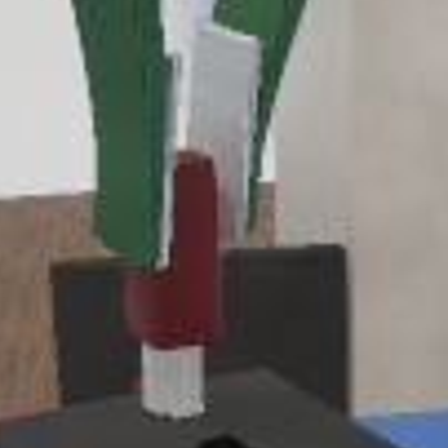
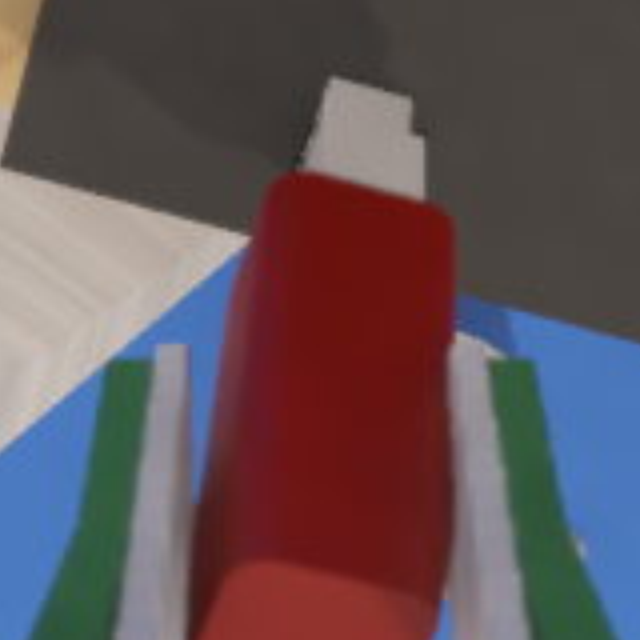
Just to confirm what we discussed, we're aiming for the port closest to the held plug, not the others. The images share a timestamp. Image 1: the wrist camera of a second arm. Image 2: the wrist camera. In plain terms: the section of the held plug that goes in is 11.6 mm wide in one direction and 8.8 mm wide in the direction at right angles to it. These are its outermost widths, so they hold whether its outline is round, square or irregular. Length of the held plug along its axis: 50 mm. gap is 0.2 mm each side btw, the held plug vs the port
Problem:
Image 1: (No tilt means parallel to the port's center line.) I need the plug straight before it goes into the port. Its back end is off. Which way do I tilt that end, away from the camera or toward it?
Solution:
Away from the camera.
